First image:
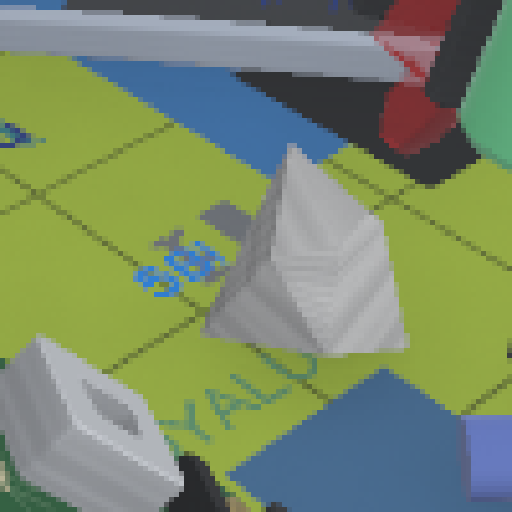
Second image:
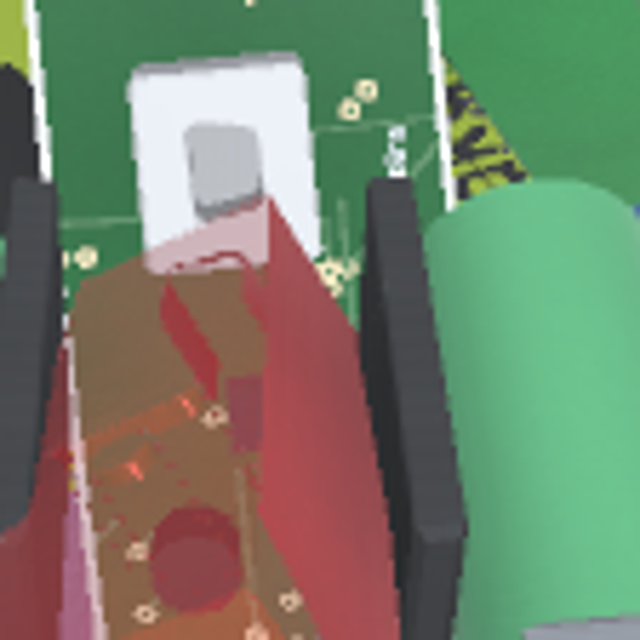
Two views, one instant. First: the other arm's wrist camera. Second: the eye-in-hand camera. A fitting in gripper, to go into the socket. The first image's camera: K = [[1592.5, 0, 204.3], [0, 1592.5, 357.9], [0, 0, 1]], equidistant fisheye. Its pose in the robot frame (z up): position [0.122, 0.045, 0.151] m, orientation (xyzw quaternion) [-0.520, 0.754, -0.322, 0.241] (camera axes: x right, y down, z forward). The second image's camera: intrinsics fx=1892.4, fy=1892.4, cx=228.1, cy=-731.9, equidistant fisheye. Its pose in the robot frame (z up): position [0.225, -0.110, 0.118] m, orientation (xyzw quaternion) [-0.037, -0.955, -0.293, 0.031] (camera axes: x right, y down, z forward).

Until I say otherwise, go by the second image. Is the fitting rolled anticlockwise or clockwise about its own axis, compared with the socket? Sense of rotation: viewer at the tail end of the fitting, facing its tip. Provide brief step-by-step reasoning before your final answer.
Across its tip, its midline runs from (213, 291) to (247, 274)
Matched to the socket, that would run from (211, 284) to (250, 281)
So it's rolled about 24° anticlockwise
Answer: anticlockwise

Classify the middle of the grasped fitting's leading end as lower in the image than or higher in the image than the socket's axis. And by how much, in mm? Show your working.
Tip at (230, 283), socket at (225, 170)
Gap along the axis ≈ 35.7 mm
Pushed straight in, it lands at (225, 170)
Its miss has a component of 0.4 px toward the top of the picture
Scale that way ≈ 12.64 px/mm
Offset = 0.4 / 12.64 = 0.0 mm
Answer: 0.0 mm

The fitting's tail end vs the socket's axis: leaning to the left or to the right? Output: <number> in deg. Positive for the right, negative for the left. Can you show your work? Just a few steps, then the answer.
Tip at (230, 283)
30 mm back along its center line: (207, 531)
If it were straight, that would be at (239, 450)
The difference has a component of 32.2 px to the left
At about 24.12 px/mm, that's 32.2 / 24.12 = 1.3 mm
Its tail end leans asin(1.3 / 30) = 2° that way, so its tip points to the right
Answer: -2

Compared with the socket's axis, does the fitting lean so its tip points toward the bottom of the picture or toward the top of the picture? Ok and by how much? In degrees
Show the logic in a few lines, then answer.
Tip at (230, 283)
30 mm back along its center line: (207, 531)
If it were straight, that would be at (239, 450)
The difference has a component of 83.3 px toward the bottom of the picture
At about 21.05 px/mm, that's 83.3 / 21.05 = 4.0 mm
Its tail end leans asin(4.0 / 30) = 8° that way, so its tip points toward the top of the picture
Answer: 8 deg up

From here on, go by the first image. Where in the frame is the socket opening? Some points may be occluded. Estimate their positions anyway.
(113, 409)

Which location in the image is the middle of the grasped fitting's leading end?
(394, 145)

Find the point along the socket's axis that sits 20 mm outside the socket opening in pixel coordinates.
(267, 264)

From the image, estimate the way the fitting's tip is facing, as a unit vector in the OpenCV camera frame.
[-0.60, 0.74, 0.29]

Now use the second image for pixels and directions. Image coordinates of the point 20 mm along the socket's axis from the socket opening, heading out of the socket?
(228, 226)

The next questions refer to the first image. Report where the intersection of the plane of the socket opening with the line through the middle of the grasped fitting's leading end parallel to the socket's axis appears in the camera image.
(114, 409)
